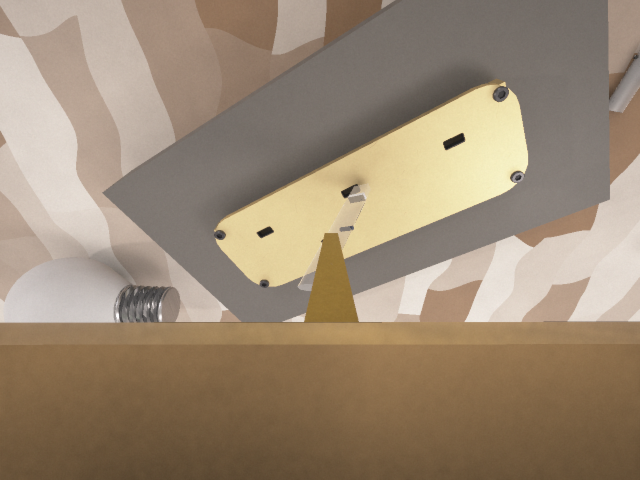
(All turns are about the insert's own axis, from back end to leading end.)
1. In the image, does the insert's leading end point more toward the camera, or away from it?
Away
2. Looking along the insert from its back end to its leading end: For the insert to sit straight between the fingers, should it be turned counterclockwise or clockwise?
Clockwise
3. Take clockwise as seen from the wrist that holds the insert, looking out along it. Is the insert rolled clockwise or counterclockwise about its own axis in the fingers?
Counterclockwise
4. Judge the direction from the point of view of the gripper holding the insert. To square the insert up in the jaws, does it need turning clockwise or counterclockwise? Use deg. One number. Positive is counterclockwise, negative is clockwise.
-23
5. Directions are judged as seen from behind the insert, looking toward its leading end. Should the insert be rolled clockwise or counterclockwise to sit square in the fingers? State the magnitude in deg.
Clockwise, 23°
